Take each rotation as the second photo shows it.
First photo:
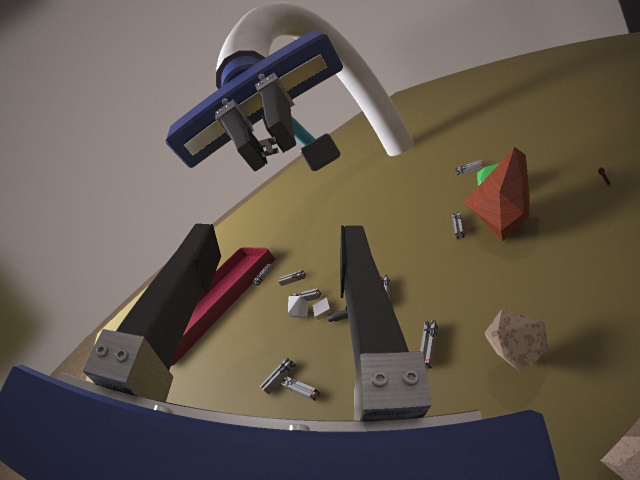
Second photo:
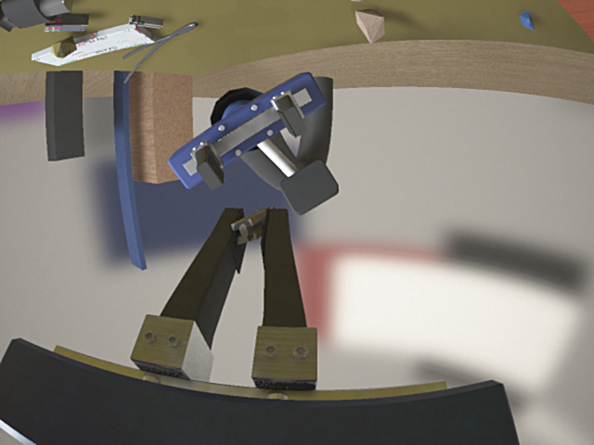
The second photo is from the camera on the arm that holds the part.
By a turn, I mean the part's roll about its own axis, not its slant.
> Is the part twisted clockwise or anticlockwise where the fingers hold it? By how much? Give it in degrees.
Anticlockwise, 17.6°
